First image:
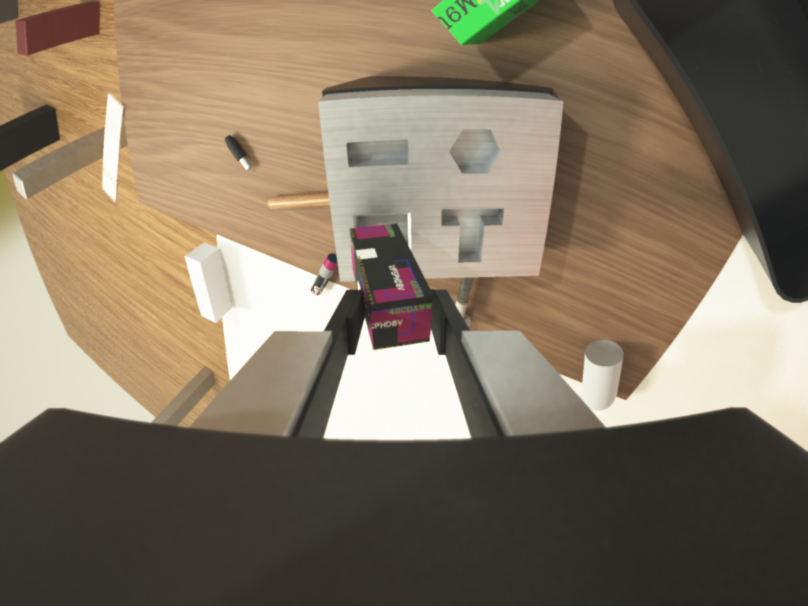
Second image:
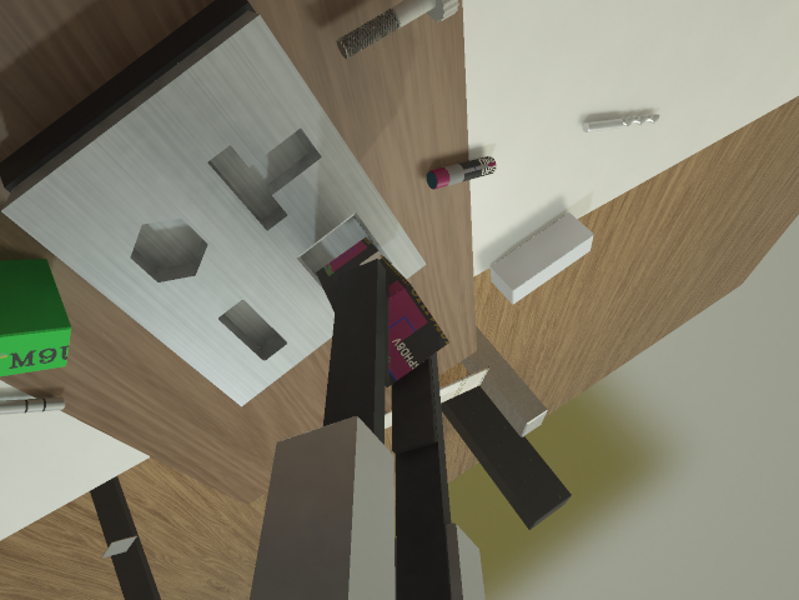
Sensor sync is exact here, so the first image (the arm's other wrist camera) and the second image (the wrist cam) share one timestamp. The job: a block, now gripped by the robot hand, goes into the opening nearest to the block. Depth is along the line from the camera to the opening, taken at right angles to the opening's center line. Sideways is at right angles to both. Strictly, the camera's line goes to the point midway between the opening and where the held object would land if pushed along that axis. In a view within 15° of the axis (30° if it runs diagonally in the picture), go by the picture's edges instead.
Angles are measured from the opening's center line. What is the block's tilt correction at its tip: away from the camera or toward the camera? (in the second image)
The tip needs 12° toward the camera.

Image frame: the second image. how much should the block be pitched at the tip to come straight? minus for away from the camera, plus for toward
+12°

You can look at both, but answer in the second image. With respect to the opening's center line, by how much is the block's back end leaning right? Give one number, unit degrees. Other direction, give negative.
0

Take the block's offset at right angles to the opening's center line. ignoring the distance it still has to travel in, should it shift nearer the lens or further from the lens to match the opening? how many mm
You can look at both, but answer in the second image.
nearer the lens, 4 mm

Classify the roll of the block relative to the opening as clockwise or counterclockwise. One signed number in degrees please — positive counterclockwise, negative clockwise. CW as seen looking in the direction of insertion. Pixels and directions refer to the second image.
-2

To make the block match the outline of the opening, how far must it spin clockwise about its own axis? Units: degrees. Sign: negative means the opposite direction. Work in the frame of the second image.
-2
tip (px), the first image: [374, 246]
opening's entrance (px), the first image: [383, 238]
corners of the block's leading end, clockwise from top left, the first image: [349, 228], [397, 223], [397, 263], [352, 269]
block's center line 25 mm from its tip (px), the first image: [384, 274]
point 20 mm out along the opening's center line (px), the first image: [381, 260]
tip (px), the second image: [357, 278]
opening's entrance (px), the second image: [346, 260]
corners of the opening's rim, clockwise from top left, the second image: [300, 258], [354, 216], [388, 262], [338, 301]
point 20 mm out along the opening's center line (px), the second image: [363, 283]
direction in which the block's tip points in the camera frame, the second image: [-0.26, -0.32, 0.91]
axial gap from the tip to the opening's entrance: 8 mm
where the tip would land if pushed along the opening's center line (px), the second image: [350, 268]
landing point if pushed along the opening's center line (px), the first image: [375, 238]

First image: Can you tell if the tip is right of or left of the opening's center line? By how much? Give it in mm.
4 mm left
